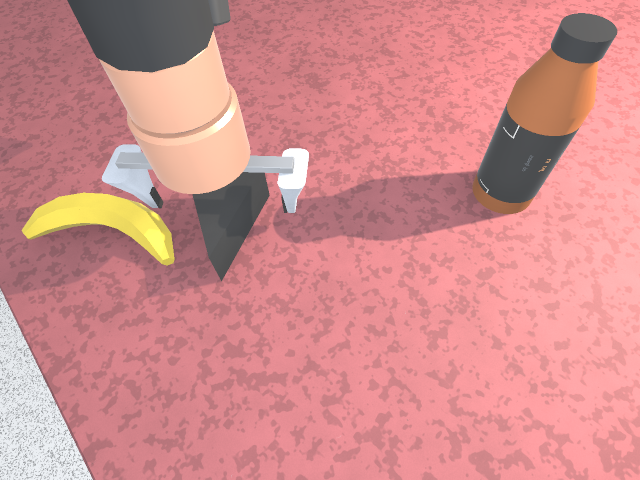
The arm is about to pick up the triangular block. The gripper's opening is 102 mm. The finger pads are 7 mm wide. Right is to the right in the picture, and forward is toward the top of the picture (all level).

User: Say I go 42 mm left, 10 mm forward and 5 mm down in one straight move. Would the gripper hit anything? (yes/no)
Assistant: yes
